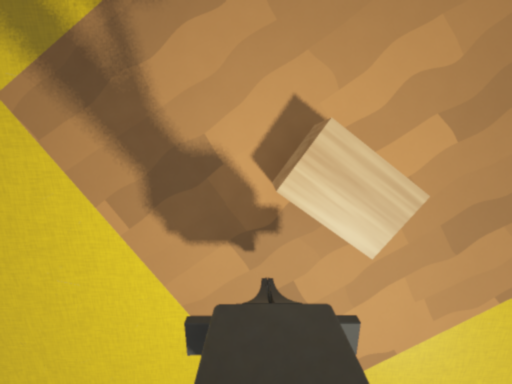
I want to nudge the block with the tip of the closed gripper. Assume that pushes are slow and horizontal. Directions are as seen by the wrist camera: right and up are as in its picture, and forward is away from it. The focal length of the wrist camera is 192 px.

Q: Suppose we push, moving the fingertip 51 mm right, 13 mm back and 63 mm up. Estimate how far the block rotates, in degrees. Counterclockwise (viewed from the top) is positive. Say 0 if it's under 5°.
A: 0

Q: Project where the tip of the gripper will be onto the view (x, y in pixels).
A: (332, 209)

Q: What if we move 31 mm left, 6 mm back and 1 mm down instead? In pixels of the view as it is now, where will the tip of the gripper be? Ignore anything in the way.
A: (228, 287)

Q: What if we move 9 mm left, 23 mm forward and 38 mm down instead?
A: (256, 310)

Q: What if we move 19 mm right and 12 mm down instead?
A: (288, 295)

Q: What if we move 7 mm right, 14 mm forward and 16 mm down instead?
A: (274, 292)
